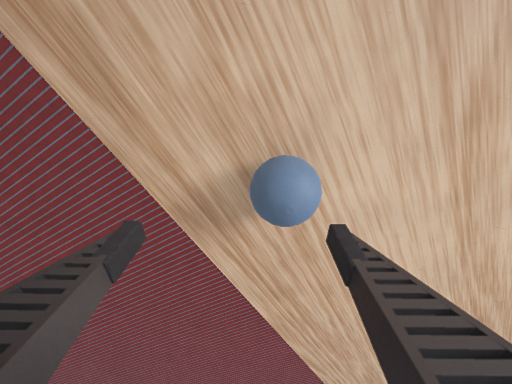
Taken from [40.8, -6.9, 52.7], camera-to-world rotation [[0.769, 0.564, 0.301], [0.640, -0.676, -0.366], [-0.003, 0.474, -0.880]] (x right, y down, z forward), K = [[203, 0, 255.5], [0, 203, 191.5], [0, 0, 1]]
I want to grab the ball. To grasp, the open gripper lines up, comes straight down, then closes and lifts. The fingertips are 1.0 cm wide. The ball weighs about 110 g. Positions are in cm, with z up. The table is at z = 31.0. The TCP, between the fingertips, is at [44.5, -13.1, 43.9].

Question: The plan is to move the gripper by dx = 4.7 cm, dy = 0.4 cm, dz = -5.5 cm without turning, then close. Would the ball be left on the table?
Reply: Yes.

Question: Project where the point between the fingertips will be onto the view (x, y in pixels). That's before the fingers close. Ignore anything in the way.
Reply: [288, 214]

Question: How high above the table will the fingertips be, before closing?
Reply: 7.4 cm
